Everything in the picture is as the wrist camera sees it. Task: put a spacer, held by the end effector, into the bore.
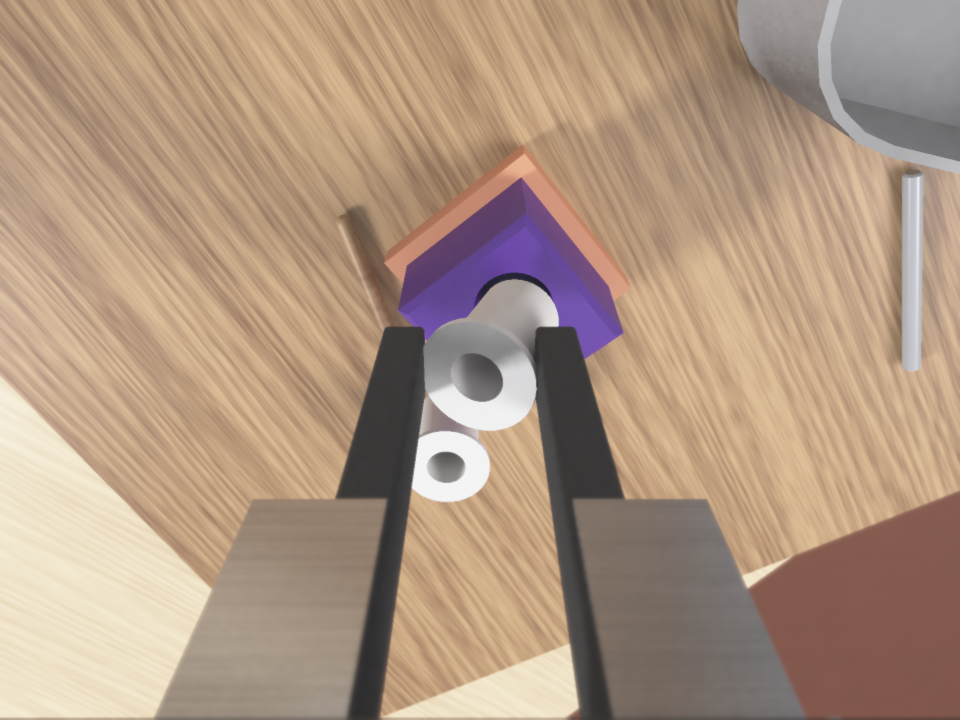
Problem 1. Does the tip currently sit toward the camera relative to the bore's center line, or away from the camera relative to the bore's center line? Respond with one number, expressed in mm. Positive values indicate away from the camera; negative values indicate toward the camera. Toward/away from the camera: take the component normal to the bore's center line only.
-4.2
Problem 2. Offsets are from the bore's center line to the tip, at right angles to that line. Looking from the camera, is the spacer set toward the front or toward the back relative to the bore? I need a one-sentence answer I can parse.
It is set toward the front.
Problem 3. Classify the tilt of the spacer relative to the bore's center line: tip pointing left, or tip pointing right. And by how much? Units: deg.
Right, 20°
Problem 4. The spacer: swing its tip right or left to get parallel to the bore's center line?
Left
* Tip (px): (519, 316)
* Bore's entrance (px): (513, 309)
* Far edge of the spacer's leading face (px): (522, 352)
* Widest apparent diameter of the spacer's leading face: 81 px
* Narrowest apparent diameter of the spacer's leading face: 69 px
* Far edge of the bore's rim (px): (516, 344)
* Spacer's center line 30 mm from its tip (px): (478, 376)
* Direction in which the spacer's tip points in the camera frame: [0.34, -0.47, 0.81]
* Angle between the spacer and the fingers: 21°
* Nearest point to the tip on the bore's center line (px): (515, 332)
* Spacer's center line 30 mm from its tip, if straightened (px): (525, 379)
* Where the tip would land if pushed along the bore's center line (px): (517, 294)
